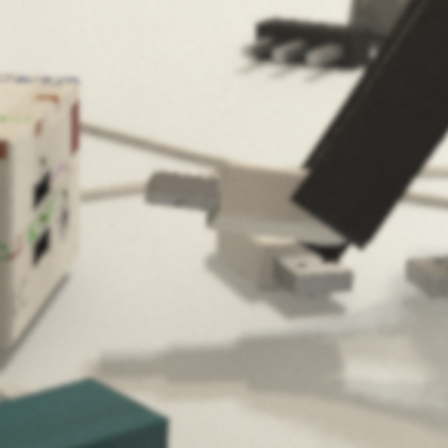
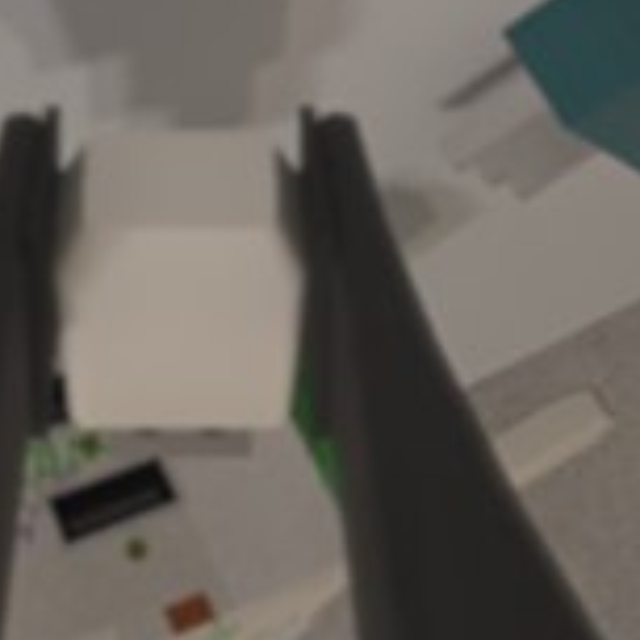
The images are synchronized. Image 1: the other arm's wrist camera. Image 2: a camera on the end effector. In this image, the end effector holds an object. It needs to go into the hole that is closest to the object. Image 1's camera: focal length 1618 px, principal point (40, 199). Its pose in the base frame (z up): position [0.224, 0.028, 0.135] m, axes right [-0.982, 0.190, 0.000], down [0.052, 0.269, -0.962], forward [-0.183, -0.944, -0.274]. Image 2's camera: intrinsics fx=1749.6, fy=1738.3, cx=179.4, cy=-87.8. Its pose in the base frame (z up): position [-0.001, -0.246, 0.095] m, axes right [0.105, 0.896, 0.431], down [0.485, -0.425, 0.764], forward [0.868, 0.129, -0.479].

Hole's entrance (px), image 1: (42, 189)
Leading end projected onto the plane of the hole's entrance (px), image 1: (42, 179)
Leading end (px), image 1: (149, 186)
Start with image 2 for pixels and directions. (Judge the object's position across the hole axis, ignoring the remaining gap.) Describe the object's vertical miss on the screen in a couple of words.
Too far down
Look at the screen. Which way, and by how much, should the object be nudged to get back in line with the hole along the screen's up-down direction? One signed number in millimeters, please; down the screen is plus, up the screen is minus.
-1.7 mm
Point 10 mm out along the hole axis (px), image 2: (141, 459)
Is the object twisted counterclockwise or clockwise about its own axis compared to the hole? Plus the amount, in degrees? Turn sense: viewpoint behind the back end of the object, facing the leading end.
Clockwise, 27°
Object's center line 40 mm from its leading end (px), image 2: (179, 186)
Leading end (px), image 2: (179, 433)
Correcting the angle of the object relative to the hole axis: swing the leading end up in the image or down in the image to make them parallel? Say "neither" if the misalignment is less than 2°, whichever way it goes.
neither
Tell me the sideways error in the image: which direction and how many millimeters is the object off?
Right, 0.7 mm
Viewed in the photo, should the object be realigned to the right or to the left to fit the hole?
Left
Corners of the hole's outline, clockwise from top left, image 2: (45, 498), (158, 455), (179, 500), (65, 546)
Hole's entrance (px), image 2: (113, 499)
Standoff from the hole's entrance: 20.1 mm
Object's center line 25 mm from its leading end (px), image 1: (285, 204)
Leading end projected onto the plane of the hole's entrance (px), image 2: (119, 518)
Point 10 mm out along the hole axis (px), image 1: (95, 192)
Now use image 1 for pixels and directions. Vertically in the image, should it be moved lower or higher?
Lower
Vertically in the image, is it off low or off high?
High
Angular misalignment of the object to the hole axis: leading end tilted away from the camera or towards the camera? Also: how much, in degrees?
Towards, 16°
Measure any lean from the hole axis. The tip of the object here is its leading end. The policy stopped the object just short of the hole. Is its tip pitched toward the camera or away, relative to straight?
Its tip is pitched toward the camera.
